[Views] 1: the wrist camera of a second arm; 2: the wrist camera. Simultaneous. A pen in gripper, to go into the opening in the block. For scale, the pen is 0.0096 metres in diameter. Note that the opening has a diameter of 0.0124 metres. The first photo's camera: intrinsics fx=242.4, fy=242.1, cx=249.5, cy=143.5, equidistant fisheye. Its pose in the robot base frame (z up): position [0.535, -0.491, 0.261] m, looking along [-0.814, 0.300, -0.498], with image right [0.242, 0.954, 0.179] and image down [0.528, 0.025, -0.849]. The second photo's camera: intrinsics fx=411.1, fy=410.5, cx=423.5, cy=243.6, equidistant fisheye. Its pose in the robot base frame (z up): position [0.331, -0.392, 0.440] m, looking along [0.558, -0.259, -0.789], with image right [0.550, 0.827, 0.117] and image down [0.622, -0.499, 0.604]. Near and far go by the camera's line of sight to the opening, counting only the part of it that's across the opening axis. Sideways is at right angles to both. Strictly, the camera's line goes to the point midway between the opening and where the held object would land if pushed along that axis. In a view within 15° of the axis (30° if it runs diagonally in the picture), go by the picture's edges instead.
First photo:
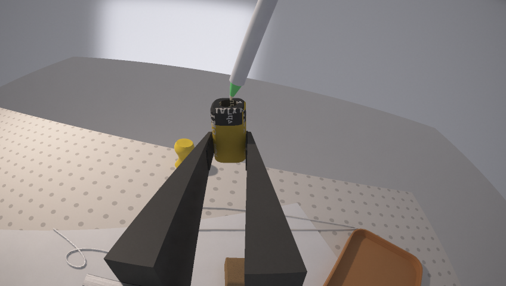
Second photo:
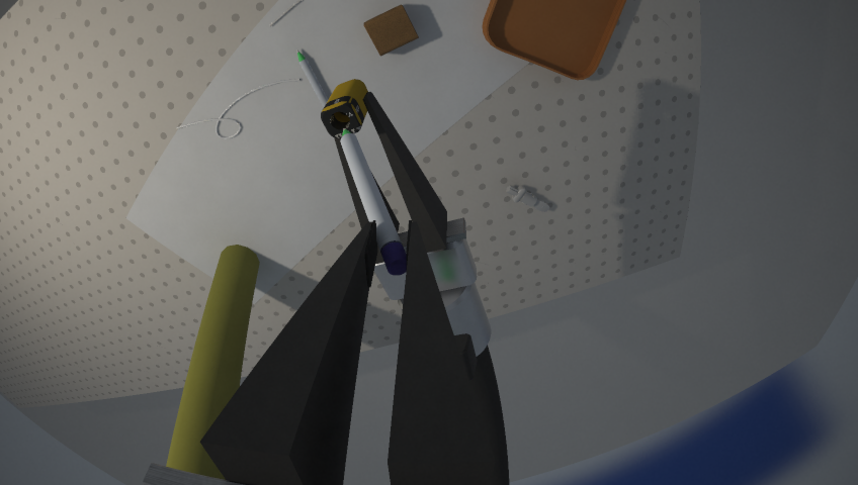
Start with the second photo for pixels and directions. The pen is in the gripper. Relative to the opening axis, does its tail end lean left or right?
right
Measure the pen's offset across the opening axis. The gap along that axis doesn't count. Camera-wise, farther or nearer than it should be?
Farther
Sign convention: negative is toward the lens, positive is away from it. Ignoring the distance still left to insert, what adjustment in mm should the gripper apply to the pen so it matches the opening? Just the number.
-1
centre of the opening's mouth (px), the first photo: (228, 103)
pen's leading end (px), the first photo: (230, 99)
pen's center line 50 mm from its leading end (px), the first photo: (257, 27)
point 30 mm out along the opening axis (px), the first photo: (226, 58)
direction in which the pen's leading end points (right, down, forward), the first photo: [-0.33, 0.68, 0.66]
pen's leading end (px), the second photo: (344, 128)
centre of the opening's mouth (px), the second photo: (340, 120)
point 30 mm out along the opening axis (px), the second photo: (328, 145)
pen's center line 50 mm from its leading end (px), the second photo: (362, 176)
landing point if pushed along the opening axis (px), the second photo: (345, 125)
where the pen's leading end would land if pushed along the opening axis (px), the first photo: (230, 105)
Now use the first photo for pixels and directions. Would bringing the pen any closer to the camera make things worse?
Yes
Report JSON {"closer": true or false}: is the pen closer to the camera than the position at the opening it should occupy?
{"closer": true}
